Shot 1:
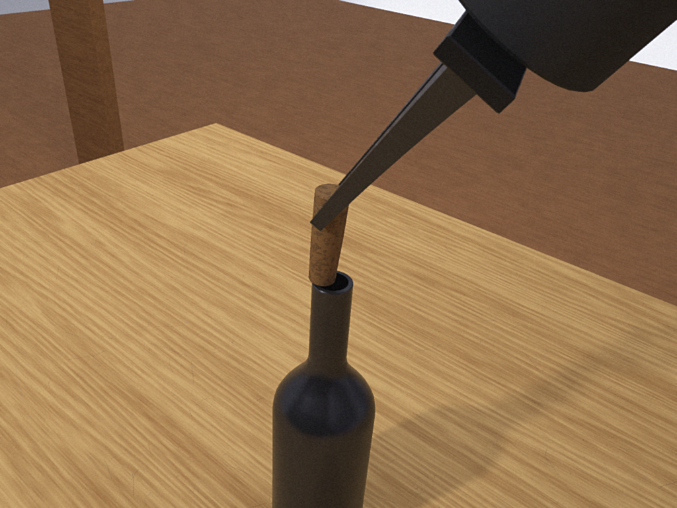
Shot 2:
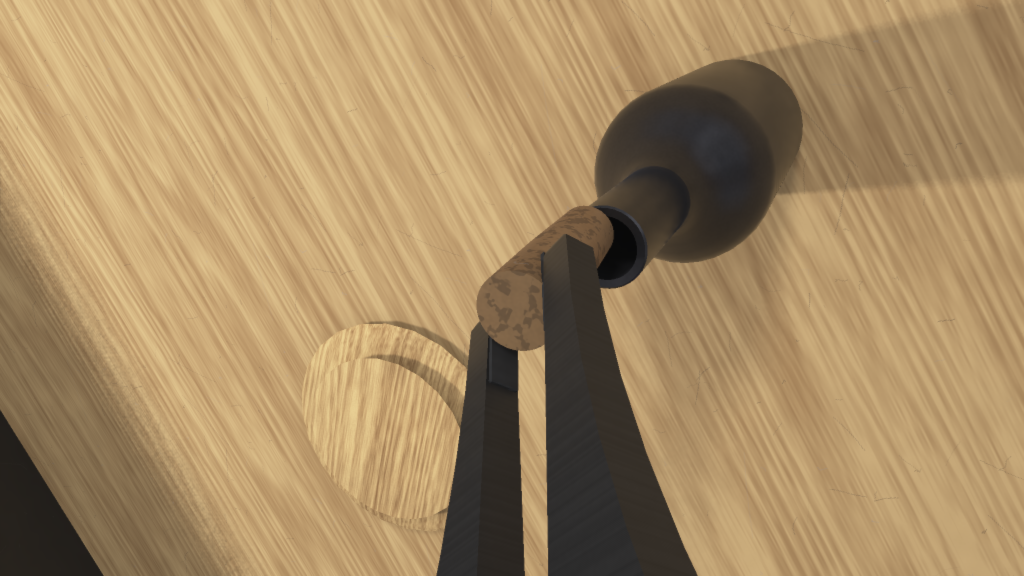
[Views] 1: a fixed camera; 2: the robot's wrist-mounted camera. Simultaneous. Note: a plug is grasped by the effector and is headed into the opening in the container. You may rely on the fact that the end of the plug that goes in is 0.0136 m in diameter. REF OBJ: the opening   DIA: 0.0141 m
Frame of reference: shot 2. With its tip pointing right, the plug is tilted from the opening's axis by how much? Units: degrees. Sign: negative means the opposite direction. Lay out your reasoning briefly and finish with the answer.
Tip at (586, 232)
30 mm back along its center line: (540, 284)
If it were straight, that would be at (533, 276)
The difference has a component of 6.9 px right
At about 5.26 px/mm, that's 6.9 / 5.26 = 1.3 mm
Its tail end leans asin(1.3 / 30) = 2° that way, so its tip points left
Answer: -2
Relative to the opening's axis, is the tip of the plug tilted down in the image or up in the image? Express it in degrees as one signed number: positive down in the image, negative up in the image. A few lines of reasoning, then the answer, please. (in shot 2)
Tip at (586, 232)
30 mm back along its center line: (540, 284)
If it were straight, that would be at (533, 276)
The difference has a component of 7.1 px down in the image
At about 5.26 px/mm, that's 7.1 / 5.26 = 1.3 mm
Its tail end leans asin(1.3 / 30) = 2° that way, so its tip points up in the image
Answer: -2
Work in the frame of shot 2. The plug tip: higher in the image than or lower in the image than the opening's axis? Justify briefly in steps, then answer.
Tip at (586, 232), opening at (604, 248)
Gap along the axis ≈ 0.5 mm
Pushed straight in, it lands at (587, 232)
Its miss has a component of 13.9 px up in the image
Scale that way ≈ 4.55 px/mm
Offset = 13.9 / 4.55 = 3.1 mm
Answer: higher
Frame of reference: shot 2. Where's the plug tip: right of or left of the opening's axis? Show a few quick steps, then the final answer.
Tip at (586, 232), opening at (604, 248)
Gap along the axis ≈ 0.5 mm
Pushed straight in, it lands at (587, 232)
Its miss has a component of 18.2 px left
Scale that way ≈ 4.58 px/mm
Offset = 18.2 / 4.58 = 4.0 mm
Answer: left
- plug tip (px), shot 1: (321, 277)
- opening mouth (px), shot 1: (332, 281)
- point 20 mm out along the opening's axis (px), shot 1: (335, 242)
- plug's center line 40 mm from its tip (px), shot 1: (332, 197)
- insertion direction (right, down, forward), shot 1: [-0.06, 0.84, 0.53]
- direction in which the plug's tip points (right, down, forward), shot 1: [-0.12, 0.82, 0.55]
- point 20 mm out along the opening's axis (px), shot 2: (573, 277)
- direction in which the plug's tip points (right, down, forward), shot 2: [0.36, -0.36, 0.86]
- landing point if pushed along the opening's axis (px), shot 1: (321, 278)
